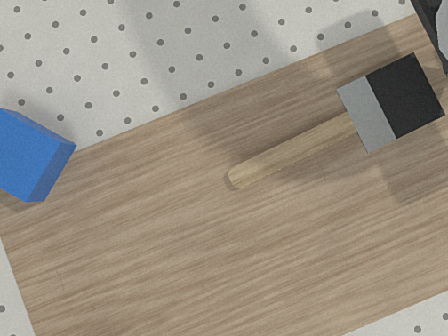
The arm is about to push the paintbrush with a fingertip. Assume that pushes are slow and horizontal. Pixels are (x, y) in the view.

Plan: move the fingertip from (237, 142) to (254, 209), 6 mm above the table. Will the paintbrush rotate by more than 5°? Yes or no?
Yes
